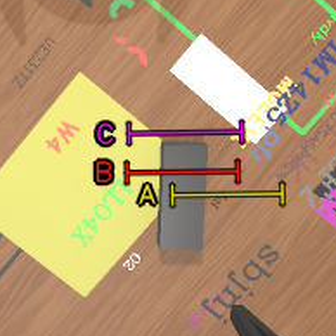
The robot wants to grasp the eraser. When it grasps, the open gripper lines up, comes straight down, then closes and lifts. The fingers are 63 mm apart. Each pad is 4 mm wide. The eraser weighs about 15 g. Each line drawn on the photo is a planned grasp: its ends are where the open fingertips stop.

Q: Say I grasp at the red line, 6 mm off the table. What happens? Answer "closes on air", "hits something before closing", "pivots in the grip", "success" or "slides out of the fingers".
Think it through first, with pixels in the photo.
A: Open fingertips: [126, 172] and [237, 171]
Way in: clear.
The fingers overlap it by 8 mm from their tips.
Width at the pads: 23 mm
Once gripped, the pads press on it head-on.
Weight: about 15 g
Center of mass: [181, 195], 14 mm horizontally from the middle of where it's gripped
The pads can hold that.
Answer: success
